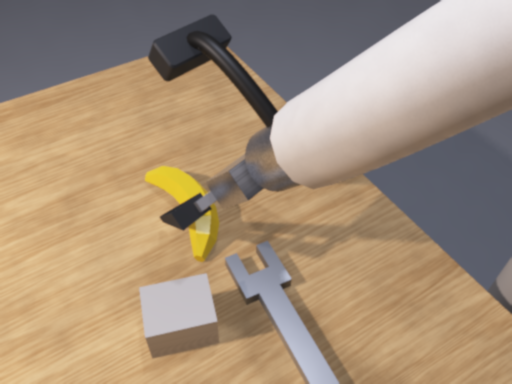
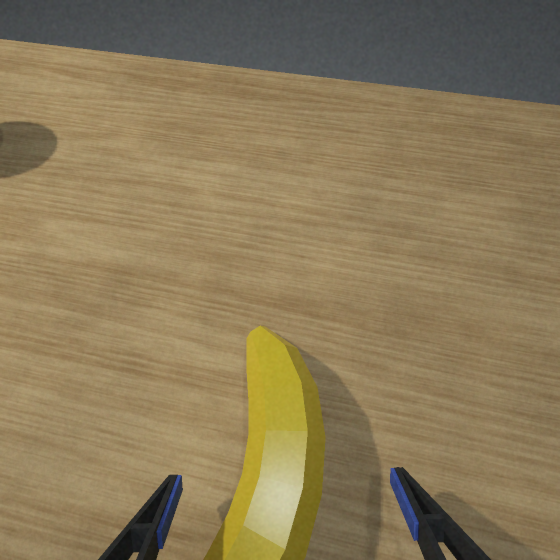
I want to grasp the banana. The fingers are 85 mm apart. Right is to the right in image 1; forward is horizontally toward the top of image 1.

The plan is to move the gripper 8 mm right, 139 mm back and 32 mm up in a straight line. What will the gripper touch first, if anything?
The block
